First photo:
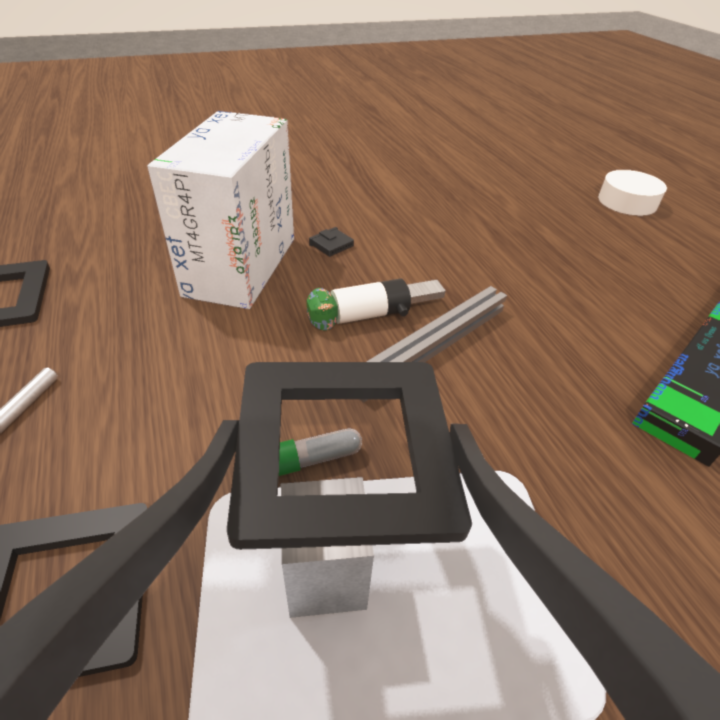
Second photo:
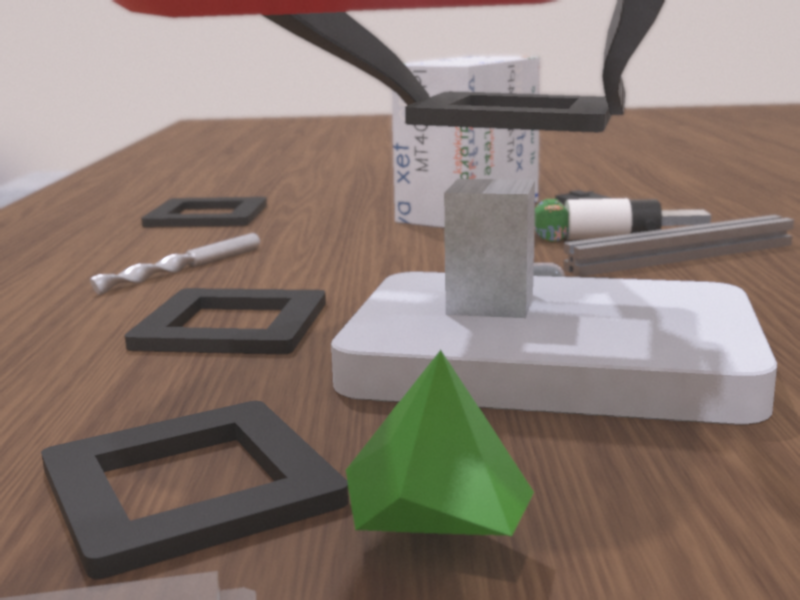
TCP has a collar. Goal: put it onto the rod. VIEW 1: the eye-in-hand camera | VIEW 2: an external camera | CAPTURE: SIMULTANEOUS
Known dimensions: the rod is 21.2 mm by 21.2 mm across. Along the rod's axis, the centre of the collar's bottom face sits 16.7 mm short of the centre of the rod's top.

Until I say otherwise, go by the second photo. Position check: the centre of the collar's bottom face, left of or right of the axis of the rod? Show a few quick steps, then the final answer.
Lower end at (515,118), rod at (491,186)
Gap along the axis ≈ 16.7 mm
Pushed straight on, it lands at (514,180)
Its miss has a component of 23.6 px right
Scale that way ≈ 3.78 px/mm
Offset = 23.6 / 3.78 = 6.2 mm
Final answer: right
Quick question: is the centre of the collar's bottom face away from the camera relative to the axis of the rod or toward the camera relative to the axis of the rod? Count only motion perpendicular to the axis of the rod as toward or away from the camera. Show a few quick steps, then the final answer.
The second photo: lower end at (515,118), rod at (491,186)
The first photo: lower end at (344,447), rod at (324,517)
Let g be the gap along the axis, d the offset away from the second photo's camera, and s the offset to the right in the second photo
s ≈ 6.3 mm
In the second photo it looks 17.8 mm out along the axis: 0.98 g + 0.18 d = 17.8
In the first photo it looks 15.6 mm out along the axis: 0.49 g + 0.86 d + 0.15 s = 15.6
Solving: g = 16.8 mm, d = 7.5 mm
Final answer: away
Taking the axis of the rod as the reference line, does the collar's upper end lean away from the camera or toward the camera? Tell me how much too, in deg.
0°
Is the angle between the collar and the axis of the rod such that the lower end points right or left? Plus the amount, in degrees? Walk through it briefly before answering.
Lower end at (515,118)
10 mm back along its center line: (517,79)
If it were straight, that would be at (515,79)
The difference has a component of 1.3 px right
At about 3.86 px/mm, that's 1.3 / 3.86 = 0.3 mm
Its upper end leans asin(0.3 / 10) = 2° that way, so its lower end points left
Final answer: left, 2°
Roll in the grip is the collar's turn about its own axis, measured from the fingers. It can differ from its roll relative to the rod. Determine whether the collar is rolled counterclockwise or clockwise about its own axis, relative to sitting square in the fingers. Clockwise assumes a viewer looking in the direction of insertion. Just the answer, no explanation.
counterclockwise
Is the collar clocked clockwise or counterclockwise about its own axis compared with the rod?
clockwise
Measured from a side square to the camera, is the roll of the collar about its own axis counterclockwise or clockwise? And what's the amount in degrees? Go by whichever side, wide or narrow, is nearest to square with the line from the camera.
clockwise, 8°
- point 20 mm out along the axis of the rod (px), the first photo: (324,471)
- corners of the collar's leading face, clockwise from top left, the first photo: (247,374), (428,373), (470,542), (227,550)
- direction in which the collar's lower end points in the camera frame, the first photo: [-0.06, 0.72, 0.69]
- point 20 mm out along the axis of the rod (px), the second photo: (491,108)
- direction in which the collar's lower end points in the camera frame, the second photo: [-0.01, 0.95, 0.30]
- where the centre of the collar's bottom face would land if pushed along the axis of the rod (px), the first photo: (343,486)
